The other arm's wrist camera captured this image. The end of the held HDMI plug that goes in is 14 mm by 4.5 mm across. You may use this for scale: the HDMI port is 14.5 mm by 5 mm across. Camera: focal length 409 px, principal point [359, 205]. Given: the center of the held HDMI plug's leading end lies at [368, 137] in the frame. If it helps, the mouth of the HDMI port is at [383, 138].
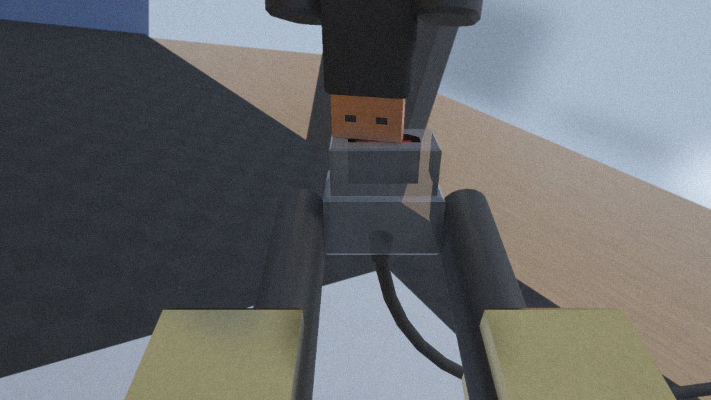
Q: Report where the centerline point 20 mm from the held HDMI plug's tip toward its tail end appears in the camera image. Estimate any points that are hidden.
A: [369, 30]
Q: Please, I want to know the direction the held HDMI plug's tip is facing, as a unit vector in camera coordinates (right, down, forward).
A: [0.00, 0.87, 0.49]
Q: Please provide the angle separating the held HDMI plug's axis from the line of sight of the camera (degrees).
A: 70 deg
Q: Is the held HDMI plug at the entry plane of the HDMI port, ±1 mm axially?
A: Yes
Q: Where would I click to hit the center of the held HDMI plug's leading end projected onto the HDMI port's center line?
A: [383, 137]
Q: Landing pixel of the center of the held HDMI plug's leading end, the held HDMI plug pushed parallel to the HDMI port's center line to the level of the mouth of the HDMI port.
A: [368, 137]
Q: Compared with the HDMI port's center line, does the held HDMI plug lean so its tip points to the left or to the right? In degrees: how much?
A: 0 deg
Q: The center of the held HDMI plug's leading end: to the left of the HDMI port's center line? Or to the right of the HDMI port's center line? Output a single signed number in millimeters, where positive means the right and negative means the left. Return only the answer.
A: -3.1
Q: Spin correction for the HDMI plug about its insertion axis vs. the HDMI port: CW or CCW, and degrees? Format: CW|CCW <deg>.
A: CCW 15
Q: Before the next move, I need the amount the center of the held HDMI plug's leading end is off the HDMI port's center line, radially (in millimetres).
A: 3.1 mm
